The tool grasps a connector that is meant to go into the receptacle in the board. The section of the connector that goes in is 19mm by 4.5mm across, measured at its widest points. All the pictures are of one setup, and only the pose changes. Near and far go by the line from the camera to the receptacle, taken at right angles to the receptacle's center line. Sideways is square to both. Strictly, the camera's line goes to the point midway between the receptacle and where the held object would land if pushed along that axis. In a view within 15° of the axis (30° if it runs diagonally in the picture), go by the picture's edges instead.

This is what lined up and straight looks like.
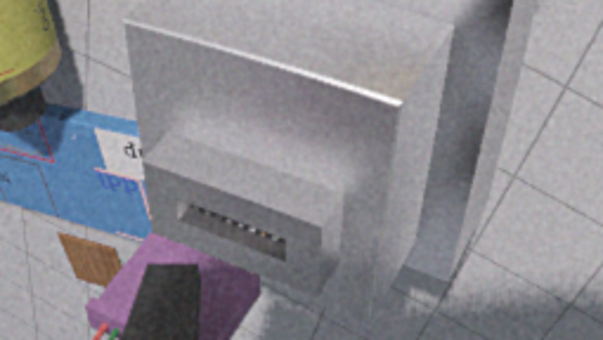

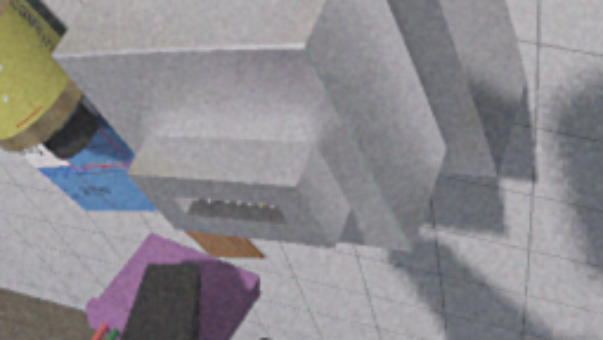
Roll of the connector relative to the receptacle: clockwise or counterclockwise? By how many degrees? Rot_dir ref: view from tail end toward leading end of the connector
Clockwise, 18°
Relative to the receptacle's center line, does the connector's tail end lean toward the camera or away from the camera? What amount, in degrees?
Toward, 12°
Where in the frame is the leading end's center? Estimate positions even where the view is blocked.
(206, 261)
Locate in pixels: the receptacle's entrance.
(228, 210)

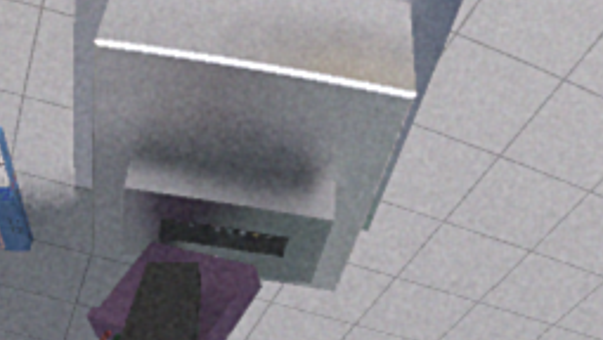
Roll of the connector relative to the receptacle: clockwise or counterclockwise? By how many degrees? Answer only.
Counterclockwise, 23°
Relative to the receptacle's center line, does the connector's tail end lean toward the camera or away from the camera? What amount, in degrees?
0°
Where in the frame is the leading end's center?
(206, 262)
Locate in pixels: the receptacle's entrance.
(222, 237)

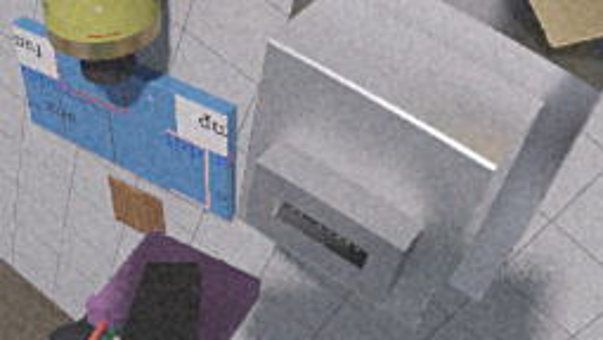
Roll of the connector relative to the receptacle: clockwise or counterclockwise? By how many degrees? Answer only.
Counterclockwise, 4°
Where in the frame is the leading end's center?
(205, 261)
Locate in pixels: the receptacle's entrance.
(319, 233)

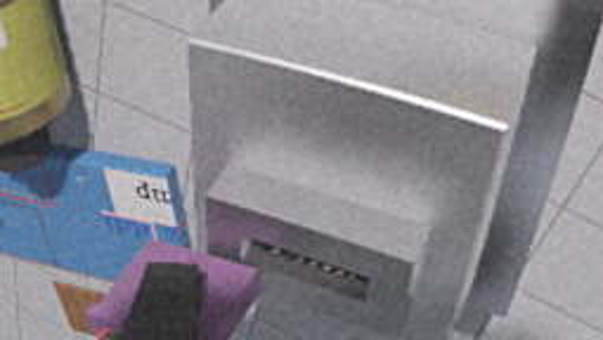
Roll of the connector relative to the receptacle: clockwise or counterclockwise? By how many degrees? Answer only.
Counterclockwise, 8°
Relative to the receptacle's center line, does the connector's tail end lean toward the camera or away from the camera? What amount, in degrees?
Away, 5°
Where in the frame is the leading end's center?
(206, 262)
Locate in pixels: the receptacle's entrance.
(303, 268)

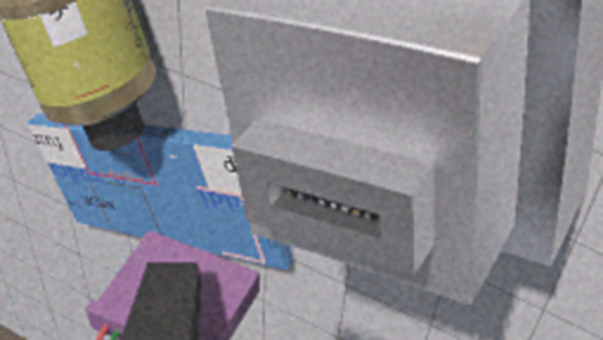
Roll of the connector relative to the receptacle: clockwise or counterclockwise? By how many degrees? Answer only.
Clockwise, 9°
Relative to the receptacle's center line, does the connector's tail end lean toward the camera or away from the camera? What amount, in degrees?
0°
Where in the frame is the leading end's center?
(204, 258)
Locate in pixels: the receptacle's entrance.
(322, 209)

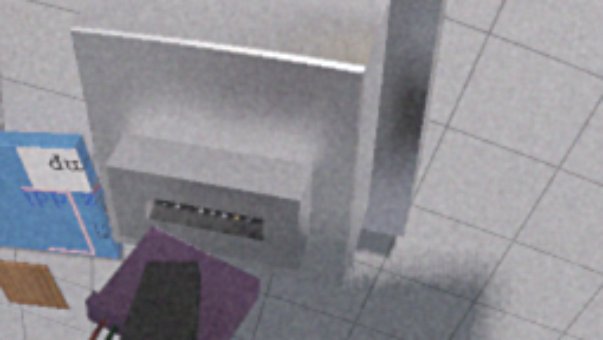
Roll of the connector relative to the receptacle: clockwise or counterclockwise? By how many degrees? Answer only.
Clockwise, 8°
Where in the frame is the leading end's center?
(205, 260)
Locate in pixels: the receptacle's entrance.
(203, 218)
